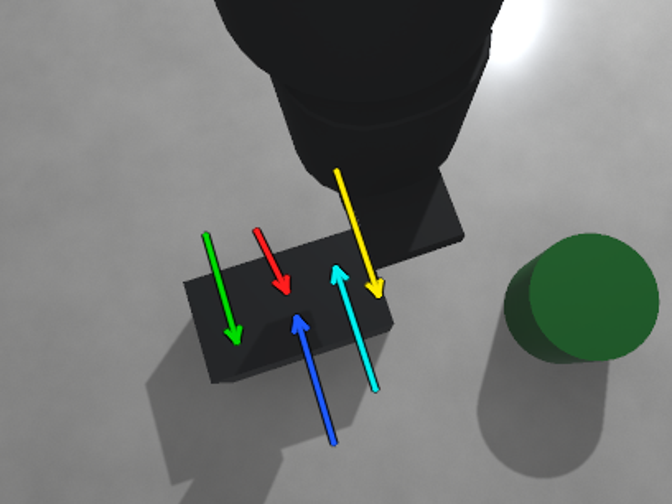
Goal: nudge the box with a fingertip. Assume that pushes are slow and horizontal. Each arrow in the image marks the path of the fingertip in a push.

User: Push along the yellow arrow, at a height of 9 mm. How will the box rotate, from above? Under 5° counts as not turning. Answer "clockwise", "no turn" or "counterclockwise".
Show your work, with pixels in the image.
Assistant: The push goes from (336, 170) to (378, 295).
In the image, it goes mostly down.
The center of mass is at (293, 308).
The push's line passes right of the center of mass.
Pushing down, right of the center of mass, turns it clockwise.
Answer: clockwise
